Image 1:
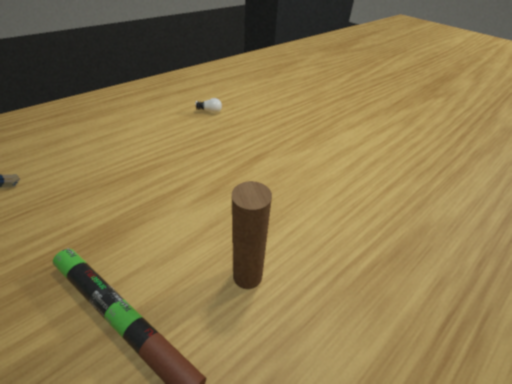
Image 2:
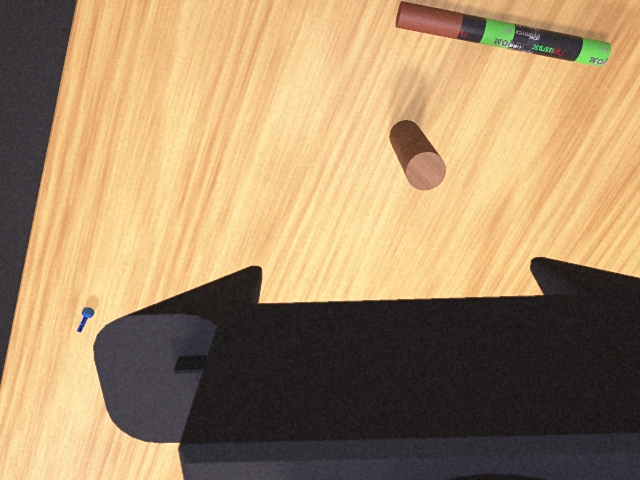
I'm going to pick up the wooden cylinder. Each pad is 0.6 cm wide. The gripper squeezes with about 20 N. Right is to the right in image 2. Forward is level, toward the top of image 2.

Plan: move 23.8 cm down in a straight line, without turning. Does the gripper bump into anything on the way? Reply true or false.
true
